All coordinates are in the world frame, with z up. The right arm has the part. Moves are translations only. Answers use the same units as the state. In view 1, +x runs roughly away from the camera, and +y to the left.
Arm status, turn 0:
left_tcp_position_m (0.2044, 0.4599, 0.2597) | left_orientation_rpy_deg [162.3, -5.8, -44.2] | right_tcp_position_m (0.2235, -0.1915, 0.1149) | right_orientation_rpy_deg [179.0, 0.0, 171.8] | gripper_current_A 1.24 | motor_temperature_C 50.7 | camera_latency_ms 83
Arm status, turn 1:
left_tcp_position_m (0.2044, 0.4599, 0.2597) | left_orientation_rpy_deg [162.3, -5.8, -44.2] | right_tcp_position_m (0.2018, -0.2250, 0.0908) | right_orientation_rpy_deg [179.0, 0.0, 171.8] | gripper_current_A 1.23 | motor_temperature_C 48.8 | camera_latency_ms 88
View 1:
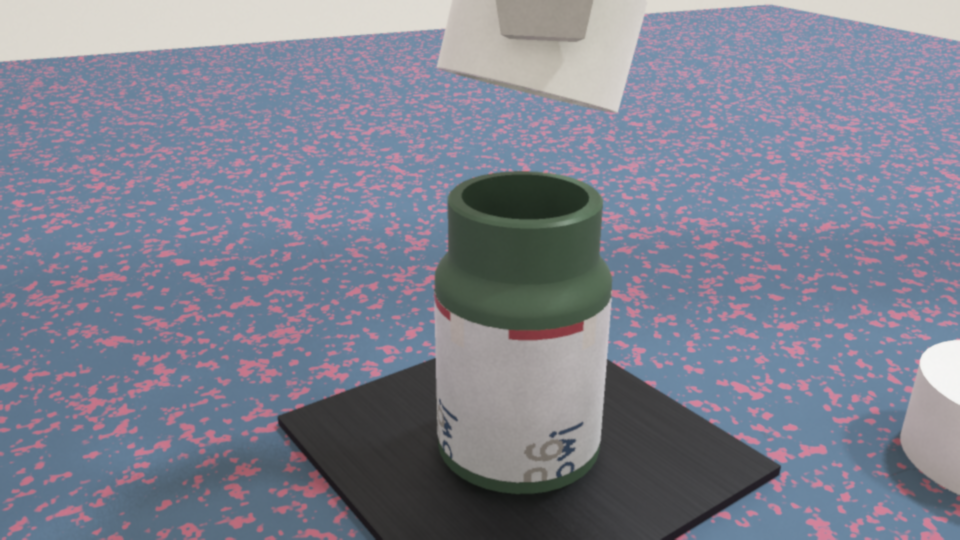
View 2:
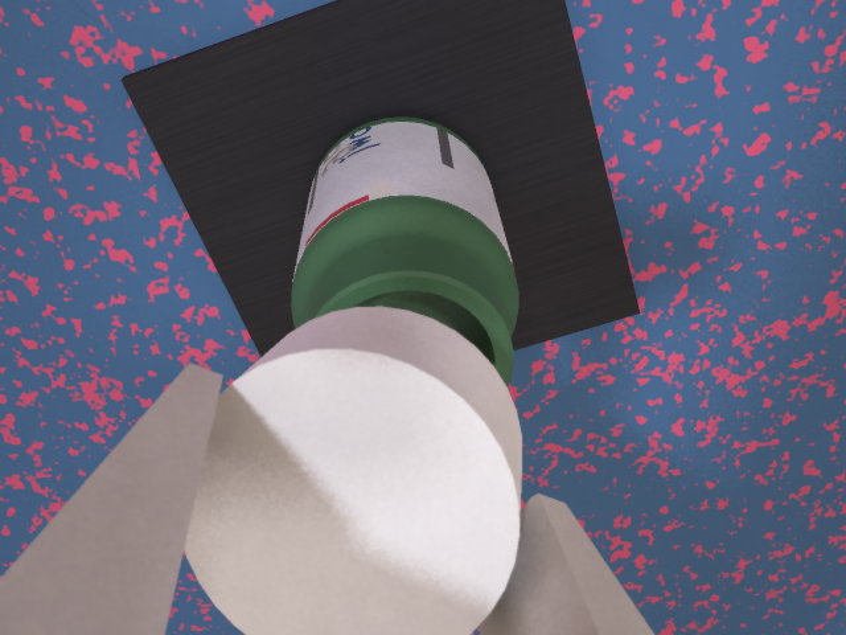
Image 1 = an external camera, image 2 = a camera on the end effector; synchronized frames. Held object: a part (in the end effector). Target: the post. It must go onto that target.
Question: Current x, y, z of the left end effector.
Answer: (0.2044, 0.4599, 0.2597)
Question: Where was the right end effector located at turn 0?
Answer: (0.2235, -0.1915, 0.1149)
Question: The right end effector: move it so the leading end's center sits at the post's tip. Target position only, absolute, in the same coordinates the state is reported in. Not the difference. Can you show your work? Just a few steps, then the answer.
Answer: Now at (0.2018, -0.2250, 0.0908)
Move by (-0.0055, 0.0000, -0.0255)
x: 0.2018 - 0.0055 = 0.1963
y: -0.2250 + 0.0000 = -0.2250
z: 0.0908 - 0.0255 = 0.0653
Answer: (0.1963, -0.2250, 0.0653)
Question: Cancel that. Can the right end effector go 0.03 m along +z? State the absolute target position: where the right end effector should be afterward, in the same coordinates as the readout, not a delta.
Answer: (0.2018, -0.2250, 0.1208)
